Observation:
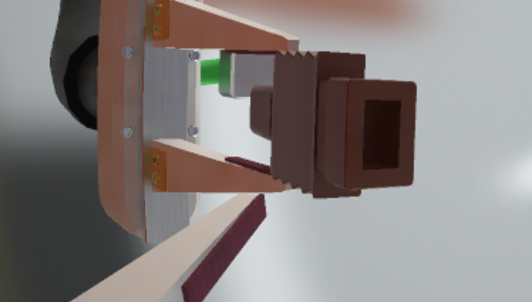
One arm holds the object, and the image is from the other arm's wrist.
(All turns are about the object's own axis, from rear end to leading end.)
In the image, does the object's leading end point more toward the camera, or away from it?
toward
